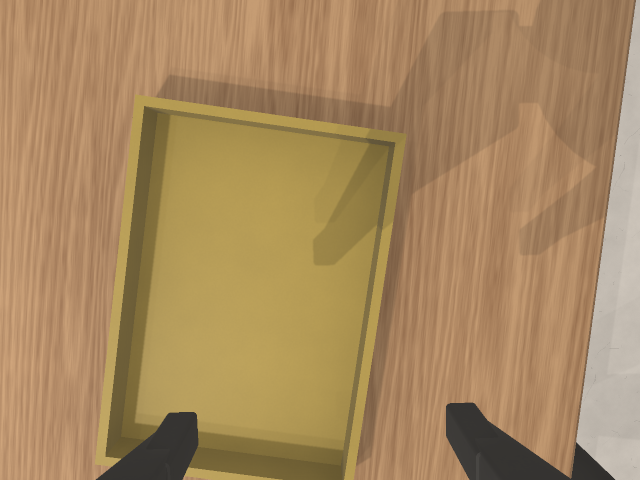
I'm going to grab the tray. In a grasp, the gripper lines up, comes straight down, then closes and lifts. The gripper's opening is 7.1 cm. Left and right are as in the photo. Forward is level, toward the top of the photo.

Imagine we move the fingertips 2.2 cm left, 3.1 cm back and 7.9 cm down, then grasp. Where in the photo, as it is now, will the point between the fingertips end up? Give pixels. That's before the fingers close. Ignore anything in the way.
(270, 416)

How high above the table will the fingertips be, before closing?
1.3 cm

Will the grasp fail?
Yes.
